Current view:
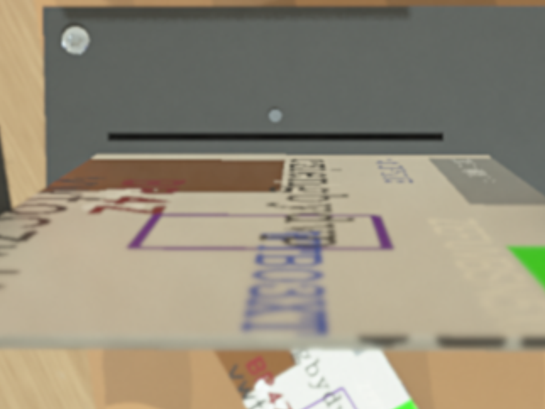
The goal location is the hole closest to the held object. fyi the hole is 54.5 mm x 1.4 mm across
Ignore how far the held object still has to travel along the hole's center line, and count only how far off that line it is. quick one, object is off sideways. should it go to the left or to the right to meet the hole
to the left
